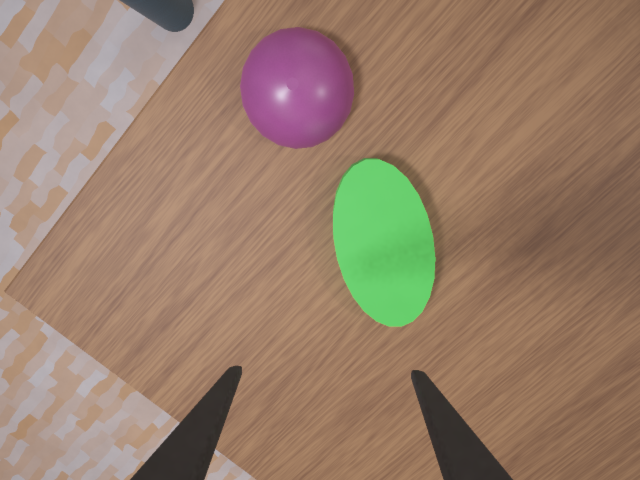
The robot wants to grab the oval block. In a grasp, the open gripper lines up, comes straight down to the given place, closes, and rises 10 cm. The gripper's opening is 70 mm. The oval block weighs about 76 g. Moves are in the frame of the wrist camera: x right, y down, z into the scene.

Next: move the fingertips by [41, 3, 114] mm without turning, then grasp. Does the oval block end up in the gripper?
No
